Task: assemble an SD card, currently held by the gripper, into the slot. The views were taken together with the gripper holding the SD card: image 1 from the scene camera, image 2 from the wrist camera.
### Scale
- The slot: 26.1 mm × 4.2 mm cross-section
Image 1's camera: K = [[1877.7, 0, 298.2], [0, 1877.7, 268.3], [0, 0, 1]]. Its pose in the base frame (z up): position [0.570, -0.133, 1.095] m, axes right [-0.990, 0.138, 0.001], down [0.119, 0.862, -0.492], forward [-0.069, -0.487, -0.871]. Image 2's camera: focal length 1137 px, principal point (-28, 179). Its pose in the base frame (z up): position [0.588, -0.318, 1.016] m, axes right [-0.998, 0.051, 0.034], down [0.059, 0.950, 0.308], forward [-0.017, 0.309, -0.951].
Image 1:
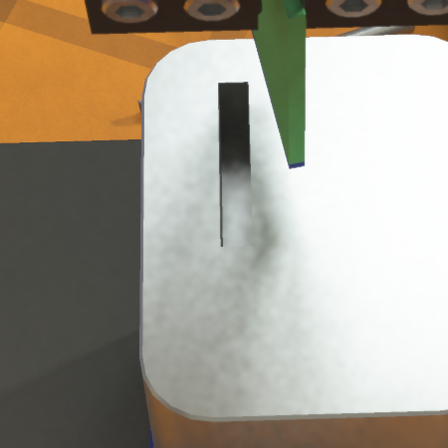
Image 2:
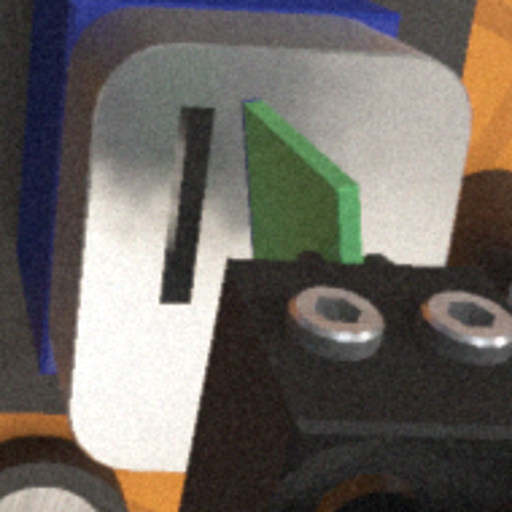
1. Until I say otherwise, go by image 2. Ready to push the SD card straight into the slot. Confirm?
Not yet. Twist the SD card 11° clockwise, as seen from its rear end. Shift the SD card 6.0 mm to the left and 4.4 mm toward the bottom of the picture. Then slide it straight in.

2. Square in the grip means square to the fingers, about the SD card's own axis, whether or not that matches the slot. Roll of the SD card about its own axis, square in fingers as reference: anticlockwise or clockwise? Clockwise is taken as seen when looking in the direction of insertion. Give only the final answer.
anticlockwise

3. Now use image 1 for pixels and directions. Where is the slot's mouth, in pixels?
(234, 162)

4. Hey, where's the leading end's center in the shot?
(276, 93)

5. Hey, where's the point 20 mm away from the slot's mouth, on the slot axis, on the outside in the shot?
(230, 75)

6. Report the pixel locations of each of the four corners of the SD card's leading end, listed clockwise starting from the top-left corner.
(249, 22), (264, 20), (305, 167), (289, 170)

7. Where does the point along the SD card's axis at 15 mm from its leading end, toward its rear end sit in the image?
(275, 24)

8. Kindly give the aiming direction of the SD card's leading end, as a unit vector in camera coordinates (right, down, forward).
[0.00, 0.49, 0.87]

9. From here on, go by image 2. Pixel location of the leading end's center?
(256, 198)

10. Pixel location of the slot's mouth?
(186, 208)

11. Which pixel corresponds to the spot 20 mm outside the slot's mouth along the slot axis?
(225, 269)

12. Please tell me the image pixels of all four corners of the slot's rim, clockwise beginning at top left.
(180, 106), (215, 107), (191, 305), (158, 303)

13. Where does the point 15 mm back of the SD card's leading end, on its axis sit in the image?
(295, 245)

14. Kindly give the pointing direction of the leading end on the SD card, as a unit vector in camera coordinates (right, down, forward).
[-0.03, -0.31, 0.95]

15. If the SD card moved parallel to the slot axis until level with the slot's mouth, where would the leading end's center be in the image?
(236, 174)

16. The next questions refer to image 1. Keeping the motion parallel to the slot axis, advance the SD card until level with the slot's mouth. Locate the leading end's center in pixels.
(277, 131)

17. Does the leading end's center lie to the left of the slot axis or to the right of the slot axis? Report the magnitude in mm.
right, 5.8 mm

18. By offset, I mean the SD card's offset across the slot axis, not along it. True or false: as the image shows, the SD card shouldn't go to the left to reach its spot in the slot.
False
